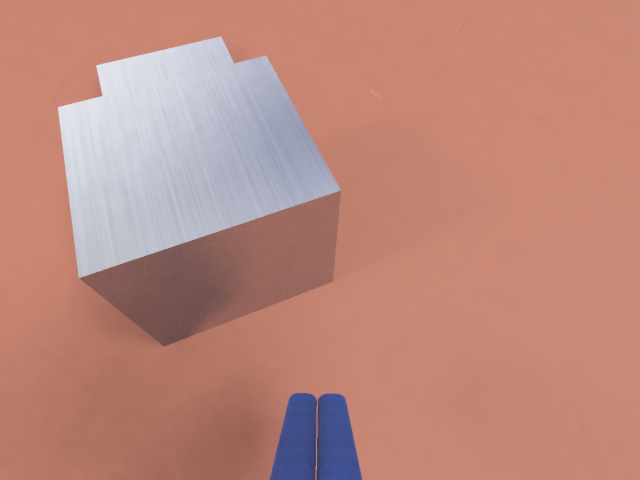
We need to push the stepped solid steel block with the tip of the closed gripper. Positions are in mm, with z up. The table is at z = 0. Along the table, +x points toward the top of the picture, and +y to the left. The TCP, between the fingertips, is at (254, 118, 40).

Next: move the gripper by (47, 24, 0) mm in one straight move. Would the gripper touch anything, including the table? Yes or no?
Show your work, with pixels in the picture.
Path of the gripper's tip: (317, 422) to (222, 220)
Height above the table: 40 mm to 40 mm
After 37 mm, a finger hits the stepped solid steel block at (223, 242).
Answer: Yes
